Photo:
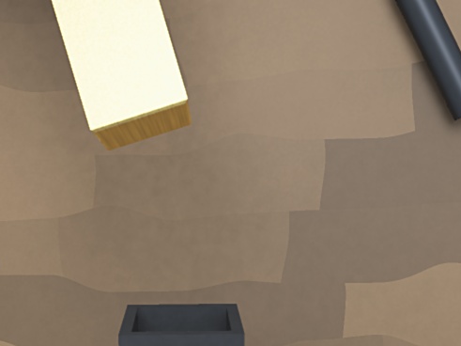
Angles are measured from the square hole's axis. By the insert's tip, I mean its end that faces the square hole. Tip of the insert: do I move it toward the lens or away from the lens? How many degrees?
Away from the lens, 15°

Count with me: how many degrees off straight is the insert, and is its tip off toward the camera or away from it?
15 degrees, toward the camera.

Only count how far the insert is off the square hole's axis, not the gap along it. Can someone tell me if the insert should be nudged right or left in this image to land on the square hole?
It should be nudged right.

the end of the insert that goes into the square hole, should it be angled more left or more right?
left

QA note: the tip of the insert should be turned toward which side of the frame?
Left
